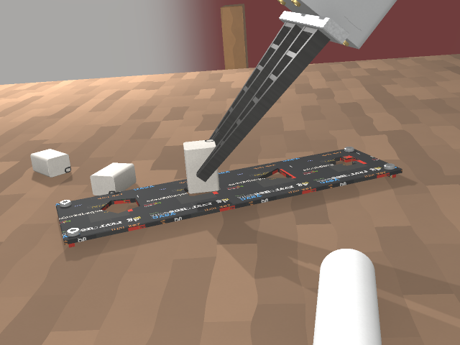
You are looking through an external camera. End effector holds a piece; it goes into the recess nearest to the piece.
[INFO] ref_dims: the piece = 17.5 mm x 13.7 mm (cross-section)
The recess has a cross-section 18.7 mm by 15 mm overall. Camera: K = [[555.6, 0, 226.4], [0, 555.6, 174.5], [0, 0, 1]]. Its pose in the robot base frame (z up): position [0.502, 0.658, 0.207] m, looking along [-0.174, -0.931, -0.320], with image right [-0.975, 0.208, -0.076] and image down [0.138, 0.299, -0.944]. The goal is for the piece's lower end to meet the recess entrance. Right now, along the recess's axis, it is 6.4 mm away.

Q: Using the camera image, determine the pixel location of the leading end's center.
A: (203, 187)
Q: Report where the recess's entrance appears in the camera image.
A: (202, 189)
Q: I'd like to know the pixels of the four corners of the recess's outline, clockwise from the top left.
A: (183, 188), (212, 182), (220, 190), (190, 196)
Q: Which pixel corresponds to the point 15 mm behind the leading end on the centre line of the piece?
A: (201, 163)
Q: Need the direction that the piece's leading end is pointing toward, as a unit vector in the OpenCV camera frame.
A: [0.07, 0.93, 0.37]
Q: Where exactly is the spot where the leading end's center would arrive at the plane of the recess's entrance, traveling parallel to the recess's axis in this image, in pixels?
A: (204, 198)
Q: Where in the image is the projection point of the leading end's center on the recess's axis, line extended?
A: (201, 179)
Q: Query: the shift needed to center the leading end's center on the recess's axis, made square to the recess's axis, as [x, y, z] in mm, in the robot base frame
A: [-1.3, -15.5, 0.0]
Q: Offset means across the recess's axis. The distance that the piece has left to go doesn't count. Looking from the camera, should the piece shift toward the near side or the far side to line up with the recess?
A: Far side
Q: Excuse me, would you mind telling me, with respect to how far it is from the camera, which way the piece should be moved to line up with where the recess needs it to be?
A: Farther from the camera
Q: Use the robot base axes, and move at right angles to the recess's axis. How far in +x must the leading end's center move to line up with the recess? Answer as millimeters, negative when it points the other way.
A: -1.3
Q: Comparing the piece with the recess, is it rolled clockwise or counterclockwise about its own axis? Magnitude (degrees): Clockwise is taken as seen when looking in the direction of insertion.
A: Clockwise, 14 deg
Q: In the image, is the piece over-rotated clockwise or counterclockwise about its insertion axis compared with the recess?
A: clockwise
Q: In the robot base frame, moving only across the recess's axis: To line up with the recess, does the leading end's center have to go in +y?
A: No
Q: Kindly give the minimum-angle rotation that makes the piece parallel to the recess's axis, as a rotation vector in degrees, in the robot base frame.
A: [3, 0, 0]
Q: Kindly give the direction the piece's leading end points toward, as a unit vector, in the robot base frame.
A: [0.00, -0.06, -1.00]
